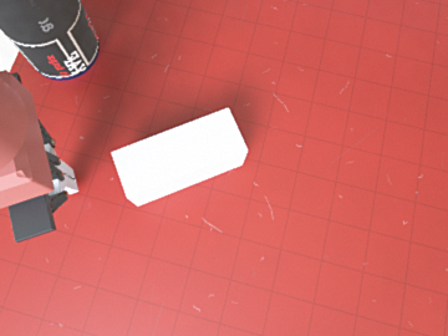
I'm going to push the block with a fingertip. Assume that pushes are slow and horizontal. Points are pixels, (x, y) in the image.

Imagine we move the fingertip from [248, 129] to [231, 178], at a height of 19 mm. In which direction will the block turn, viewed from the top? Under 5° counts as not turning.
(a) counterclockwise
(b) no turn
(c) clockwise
c

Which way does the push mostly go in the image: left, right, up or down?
down
